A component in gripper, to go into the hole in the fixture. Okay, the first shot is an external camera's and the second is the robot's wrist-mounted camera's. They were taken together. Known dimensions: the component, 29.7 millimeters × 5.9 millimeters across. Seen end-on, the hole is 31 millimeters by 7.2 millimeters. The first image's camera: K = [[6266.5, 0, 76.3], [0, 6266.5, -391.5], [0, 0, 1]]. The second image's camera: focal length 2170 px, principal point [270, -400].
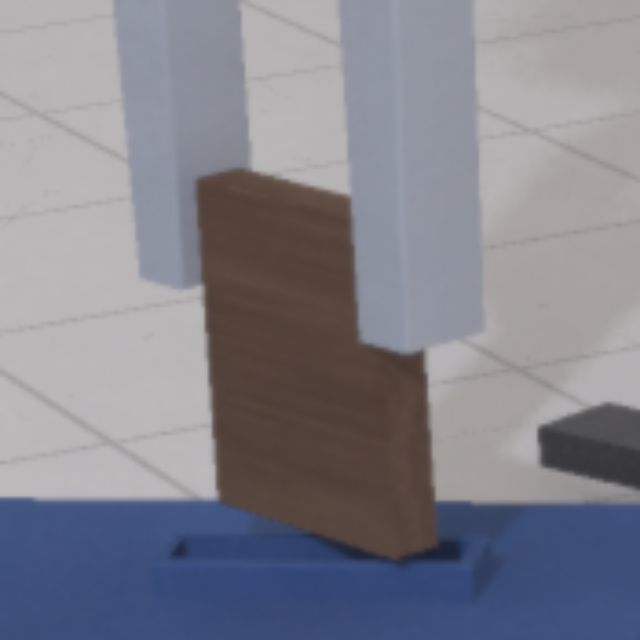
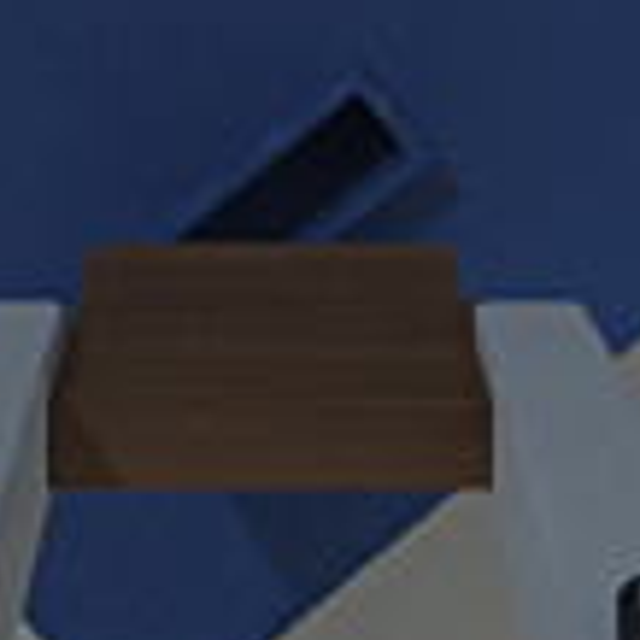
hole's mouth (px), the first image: [320, 548]
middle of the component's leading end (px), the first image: [326, 524]
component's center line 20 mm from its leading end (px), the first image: [313, 339]
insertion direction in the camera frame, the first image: [0.07, 0.99, 0.16]
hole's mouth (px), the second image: [242, 241]
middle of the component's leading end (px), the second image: [270, 279]
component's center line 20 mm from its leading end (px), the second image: [270, 363]
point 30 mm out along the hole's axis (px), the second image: [235, 368]
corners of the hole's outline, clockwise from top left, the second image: [71, 326], [357, 90], [412, 156], [127, 392]
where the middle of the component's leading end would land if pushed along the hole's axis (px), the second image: [270, 273]
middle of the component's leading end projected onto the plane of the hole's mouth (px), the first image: [327, 538]
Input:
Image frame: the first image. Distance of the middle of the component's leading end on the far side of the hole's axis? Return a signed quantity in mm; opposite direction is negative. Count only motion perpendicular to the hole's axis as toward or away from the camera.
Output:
3.5
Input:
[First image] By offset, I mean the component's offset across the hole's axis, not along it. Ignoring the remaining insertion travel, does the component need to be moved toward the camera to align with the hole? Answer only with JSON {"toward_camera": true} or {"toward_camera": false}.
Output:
{"toward_camera": true}
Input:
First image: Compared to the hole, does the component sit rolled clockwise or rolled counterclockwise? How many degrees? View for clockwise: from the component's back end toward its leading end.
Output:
40 deg clockwise
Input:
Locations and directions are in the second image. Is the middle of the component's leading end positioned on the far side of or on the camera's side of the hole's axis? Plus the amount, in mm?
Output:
2.6 mm to the far side
